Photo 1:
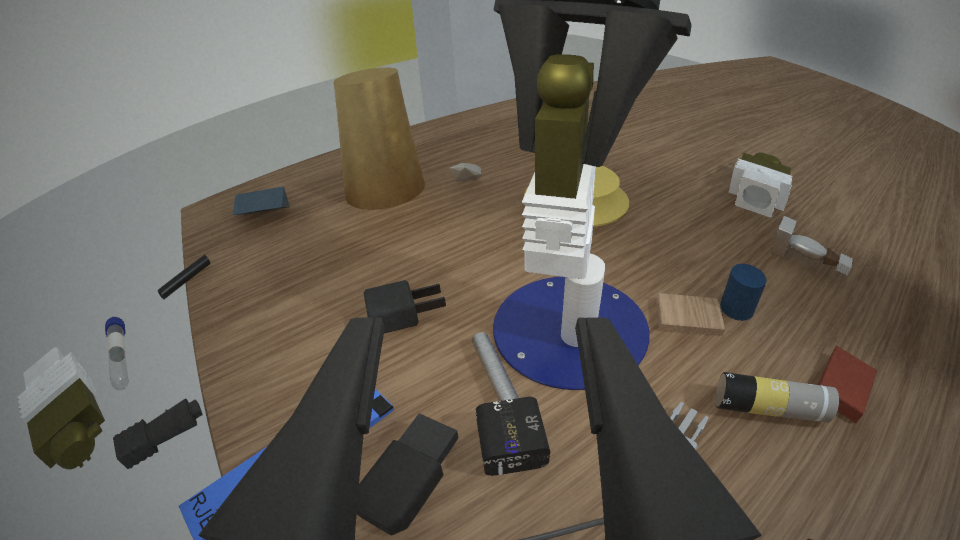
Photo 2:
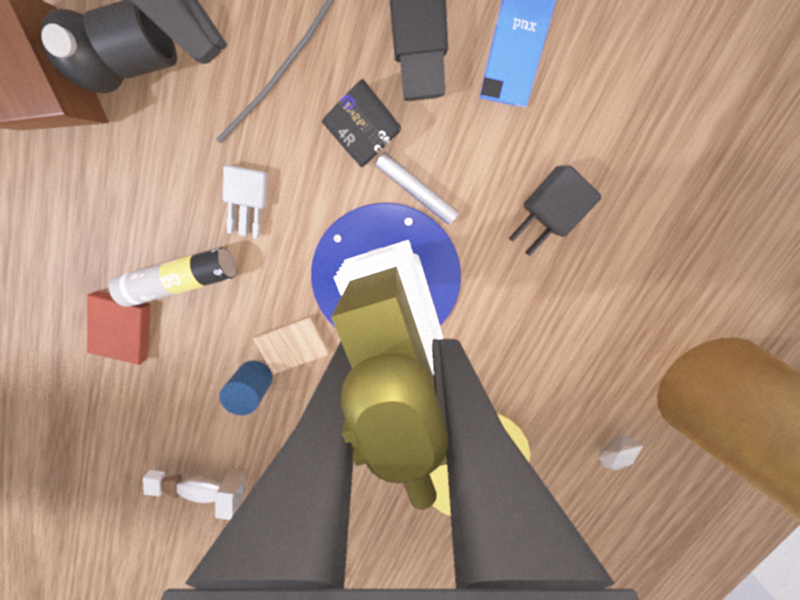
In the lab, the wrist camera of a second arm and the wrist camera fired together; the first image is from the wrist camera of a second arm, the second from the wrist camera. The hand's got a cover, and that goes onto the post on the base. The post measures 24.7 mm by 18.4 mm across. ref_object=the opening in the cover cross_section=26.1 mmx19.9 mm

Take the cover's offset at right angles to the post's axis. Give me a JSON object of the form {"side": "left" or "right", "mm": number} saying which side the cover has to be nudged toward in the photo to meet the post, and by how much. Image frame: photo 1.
{"side": "right", "mm": 13.1}
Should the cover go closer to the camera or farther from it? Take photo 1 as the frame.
Closer
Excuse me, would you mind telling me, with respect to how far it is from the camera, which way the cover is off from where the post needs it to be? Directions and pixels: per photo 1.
Too far from the camera
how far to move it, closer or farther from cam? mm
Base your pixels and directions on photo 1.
closer, 2.9 mm
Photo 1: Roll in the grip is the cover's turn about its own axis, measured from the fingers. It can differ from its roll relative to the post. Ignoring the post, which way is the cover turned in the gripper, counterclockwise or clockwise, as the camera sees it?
It's turned counterclockwise in the gripper.
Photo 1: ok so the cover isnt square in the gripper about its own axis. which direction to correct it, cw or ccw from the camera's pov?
cw
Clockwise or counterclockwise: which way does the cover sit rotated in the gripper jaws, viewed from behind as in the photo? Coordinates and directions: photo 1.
Counterclockwise
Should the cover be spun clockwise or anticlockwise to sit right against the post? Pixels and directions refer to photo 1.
clockwise
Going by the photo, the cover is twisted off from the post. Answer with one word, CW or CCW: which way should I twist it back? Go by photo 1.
CW
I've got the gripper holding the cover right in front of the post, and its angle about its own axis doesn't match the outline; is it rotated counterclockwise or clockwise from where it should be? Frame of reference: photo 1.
It's rotated 4° counterclockwise from where it should be.
